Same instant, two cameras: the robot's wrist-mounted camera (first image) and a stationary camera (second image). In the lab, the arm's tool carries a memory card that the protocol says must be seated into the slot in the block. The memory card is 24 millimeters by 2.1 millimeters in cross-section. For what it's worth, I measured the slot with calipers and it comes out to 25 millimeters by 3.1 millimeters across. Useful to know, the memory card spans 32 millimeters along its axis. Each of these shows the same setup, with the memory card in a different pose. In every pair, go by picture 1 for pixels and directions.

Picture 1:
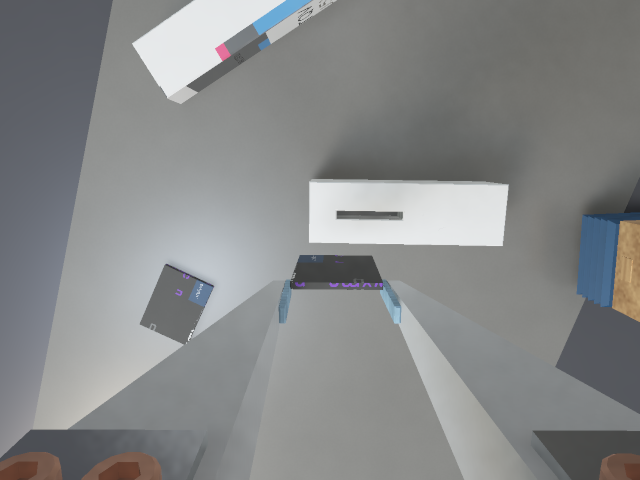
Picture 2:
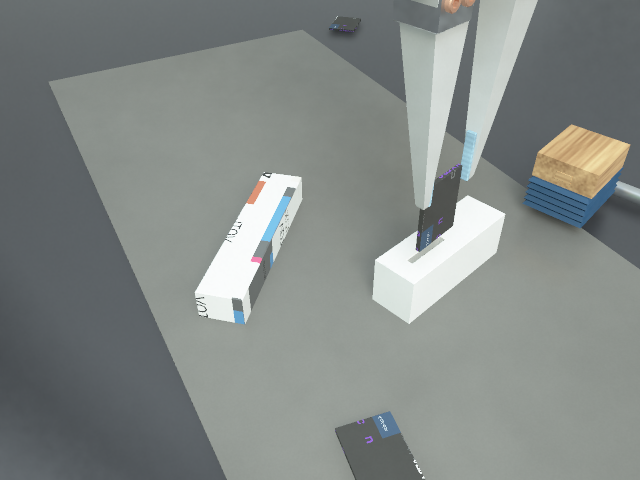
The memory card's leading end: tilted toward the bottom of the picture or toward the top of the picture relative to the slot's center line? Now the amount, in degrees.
0 degrees
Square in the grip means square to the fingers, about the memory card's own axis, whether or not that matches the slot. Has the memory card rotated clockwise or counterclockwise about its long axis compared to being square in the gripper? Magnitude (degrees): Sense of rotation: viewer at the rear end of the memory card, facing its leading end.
0 degrees
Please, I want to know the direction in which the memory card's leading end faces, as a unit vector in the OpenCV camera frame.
[0.05, -0.19, 0.98]

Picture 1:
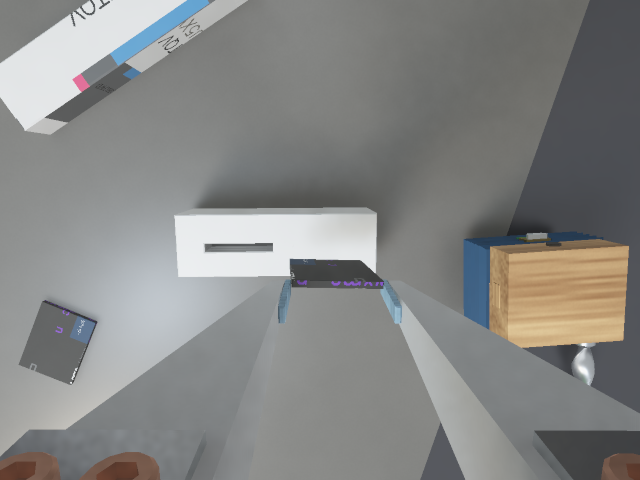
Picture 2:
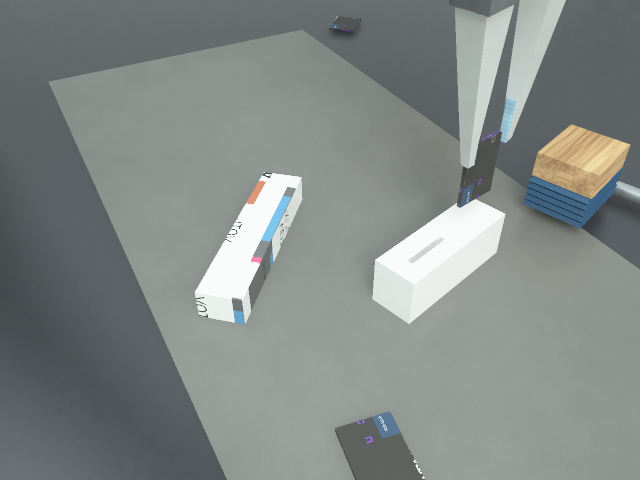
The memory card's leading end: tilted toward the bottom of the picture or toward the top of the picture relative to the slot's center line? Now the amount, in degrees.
down, 2 degrees
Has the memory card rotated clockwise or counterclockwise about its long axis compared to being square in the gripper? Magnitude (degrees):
clockwise, 2 degrees
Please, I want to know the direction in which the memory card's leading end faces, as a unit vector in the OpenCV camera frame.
[-0.08, -0.13, 0.99]

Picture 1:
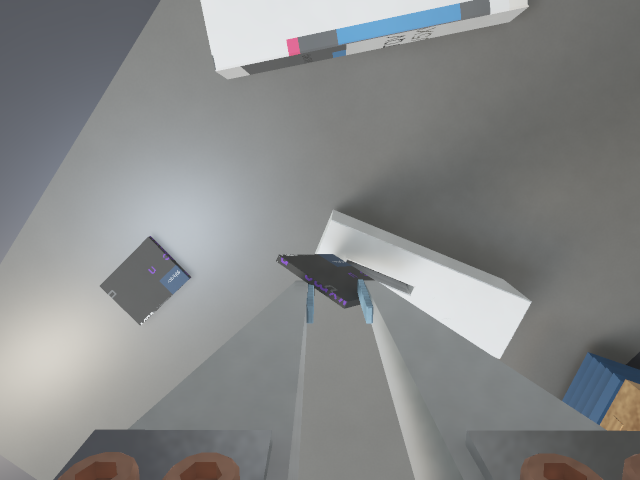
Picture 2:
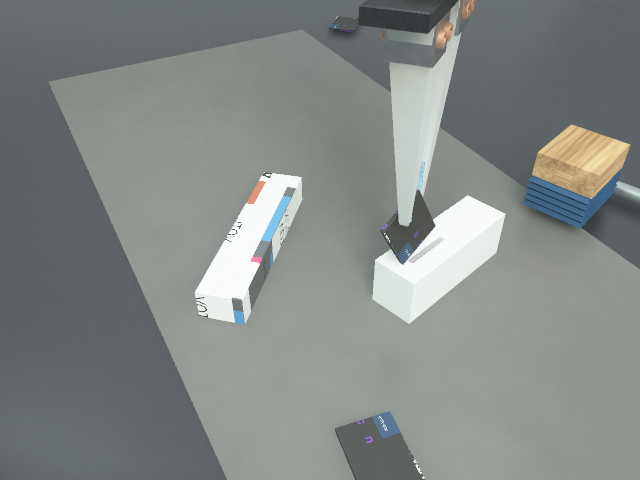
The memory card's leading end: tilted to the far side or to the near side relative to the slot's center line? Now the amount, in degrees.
far side, 19 degrees
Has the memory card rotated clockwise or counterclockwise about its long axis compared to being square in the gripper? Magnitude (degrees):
clockwise, 29 degrees
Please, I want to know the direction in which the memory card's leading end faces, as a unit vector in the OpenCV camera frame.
[0.51, 0.02, 0.86]

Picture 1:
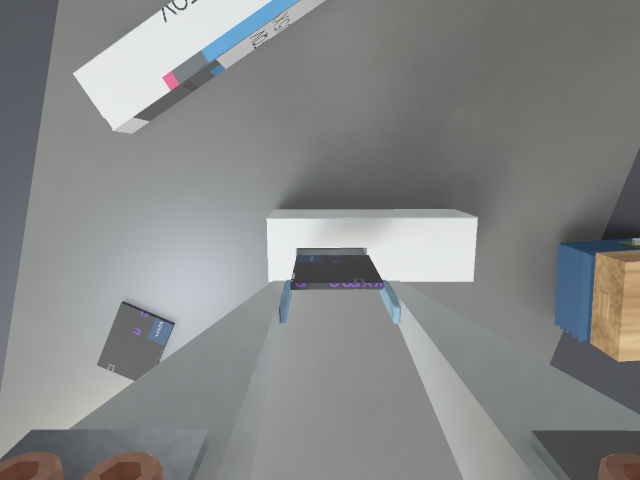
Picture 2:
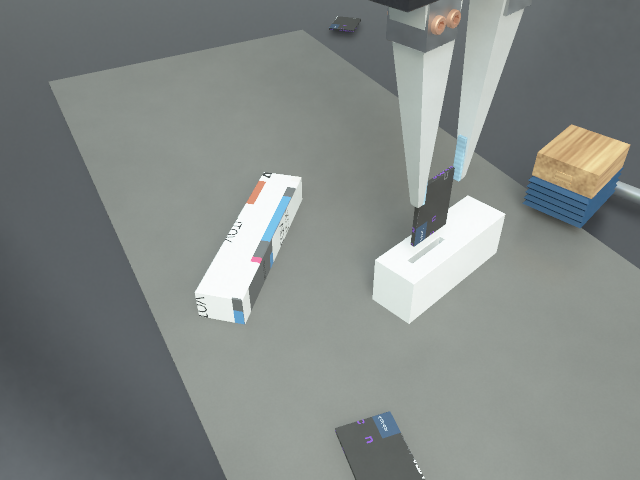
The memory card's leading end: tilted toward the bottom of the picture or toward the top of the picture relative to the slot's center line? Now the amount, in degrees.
0 degrees
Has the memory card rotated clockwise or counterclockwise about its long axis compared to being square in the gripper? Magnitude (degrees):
0 degrees
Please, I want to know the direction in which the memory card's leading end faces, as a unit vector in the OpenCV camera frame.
[0.01, -0.19, 0.98]

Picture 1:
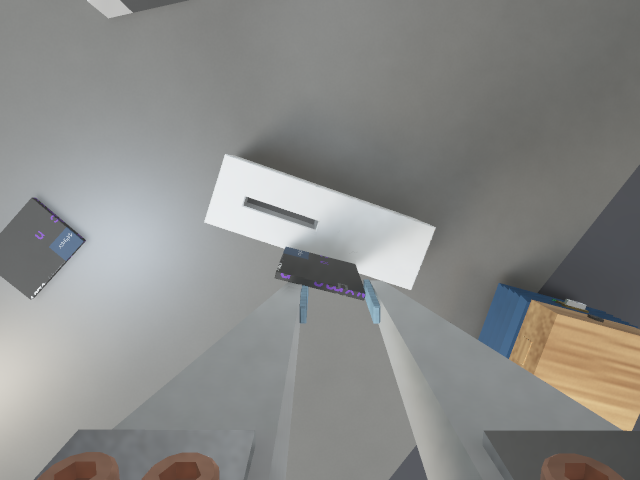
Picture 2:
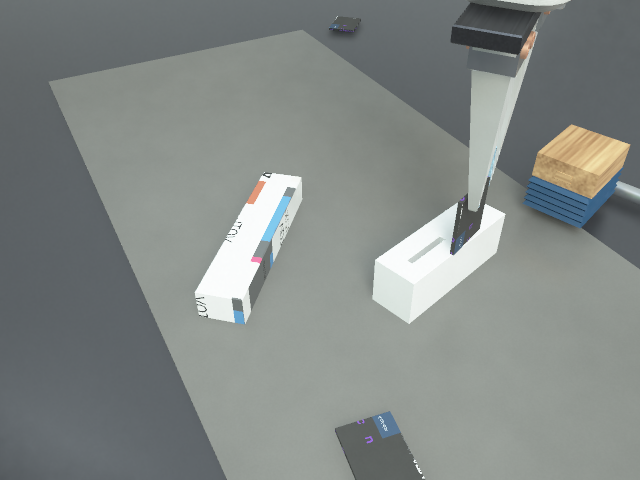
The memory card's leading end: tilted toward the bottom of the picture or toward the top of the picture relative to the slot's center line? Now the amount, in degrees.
0 degrees
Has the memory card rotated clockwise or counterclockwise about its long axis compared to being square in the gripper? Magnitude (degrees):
clockwise, 15 degrees
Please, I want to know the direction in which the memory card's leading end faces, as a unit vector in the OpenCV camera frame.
[0.01, -0.19, 0.98]

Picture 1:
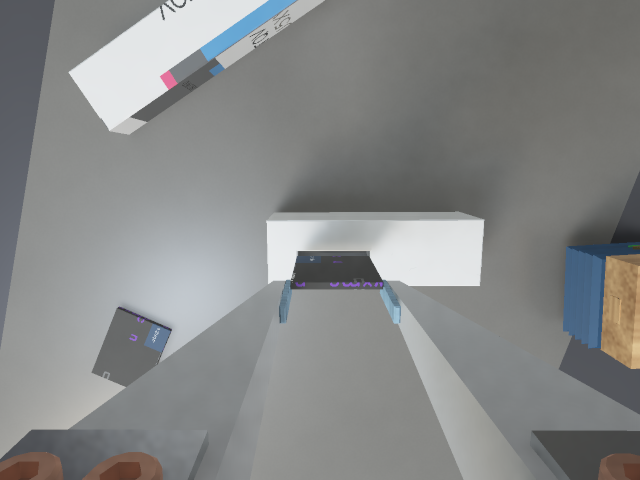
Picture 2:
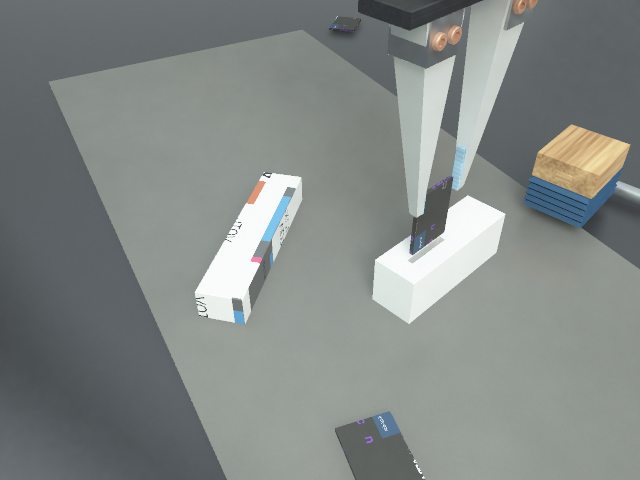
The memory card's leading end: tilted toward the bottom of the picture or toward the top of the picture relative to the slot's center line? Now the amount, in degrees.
0 degrees
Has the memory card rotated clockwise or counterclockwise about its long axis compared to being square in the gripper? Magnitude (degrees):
0 degrees
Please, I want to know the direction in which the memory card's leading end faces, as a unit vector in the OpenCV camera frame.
[0.01, -0.18, 0.98]
